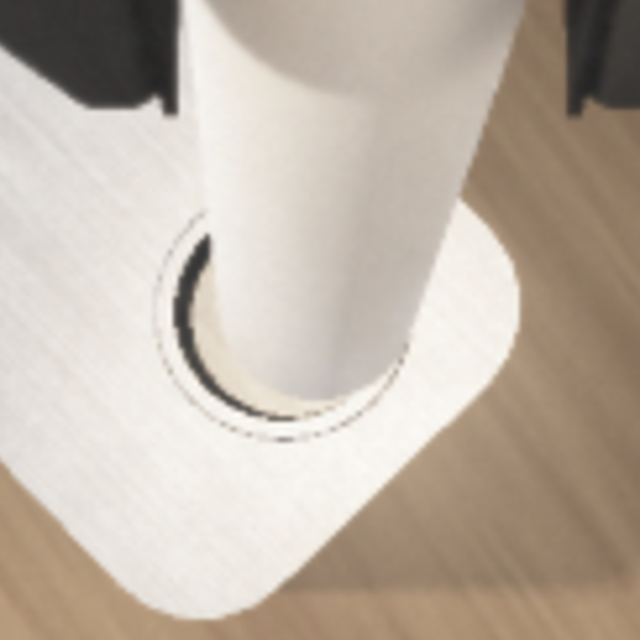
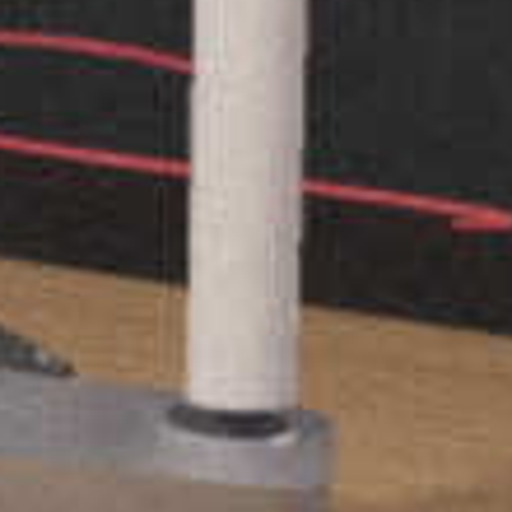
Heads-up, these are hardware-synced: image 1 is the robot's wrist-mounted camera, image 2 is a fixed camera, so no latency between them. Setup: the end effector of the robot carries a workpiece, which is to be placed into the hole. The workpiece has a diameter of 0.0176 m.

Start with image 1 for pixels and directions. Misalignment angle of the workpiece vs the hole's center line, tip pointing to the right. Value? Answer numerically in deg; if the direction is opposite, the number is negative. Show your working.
Tip at (317, 303)
50 mm back along its center line: (332, 176)
If it were straight, that would be at (301, 285)
The difference has a component of 30.2 px to the right
At about 14.45 px/mm, that's 30.2 / 14.45 = 2.1 mm
Its tail end leans asin(2.1 / 50) = 2° that way, so its tip points to the left
Answer: -2
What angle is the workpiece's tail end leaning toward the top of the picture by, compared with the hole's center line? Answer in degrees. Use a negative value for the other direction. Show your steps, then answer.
Tip at (317, 303)
50 mm back along its center line: (332, 176)
If it were straight, that would be at (301, 285)
The difference has a component of 109.3 px toward the top of the picture
At about 14.32 px/mm, that's 109.3 / 14.32 = 7.6 mm
Its tail end leans asin(7.6 / 50) = 9° that way, so its tip points toward the bottom of the picture
Answer: 9
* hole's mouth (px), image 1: (283, 311)
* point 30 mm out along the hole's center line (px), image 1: (269, 302)
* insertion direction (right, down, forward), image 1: [0.00, 0.09, 1.00]
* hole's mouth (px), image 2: (227, 420)
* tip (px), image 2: (241, 400)
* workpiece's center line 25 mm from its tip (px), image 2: (244, 251)
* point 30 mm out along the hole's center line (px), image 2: (244, 247)
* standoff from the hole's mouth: 2.9 mm
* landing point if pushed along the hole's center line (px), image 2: (239, 417)
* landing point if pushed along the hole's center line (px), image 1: (318, 304)
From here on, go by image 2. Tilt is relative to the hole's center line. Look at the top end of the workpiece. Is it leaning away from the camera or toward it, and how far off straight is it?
Away from the camera, 8 degrees
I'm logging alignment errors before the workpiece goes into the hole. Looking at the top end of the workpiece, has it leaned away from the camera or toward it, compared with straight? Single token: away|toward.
away
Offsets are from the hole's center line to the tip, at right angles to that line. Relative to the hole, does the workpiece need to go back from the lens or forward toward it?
Forward toward the lens, 2.6 mm.
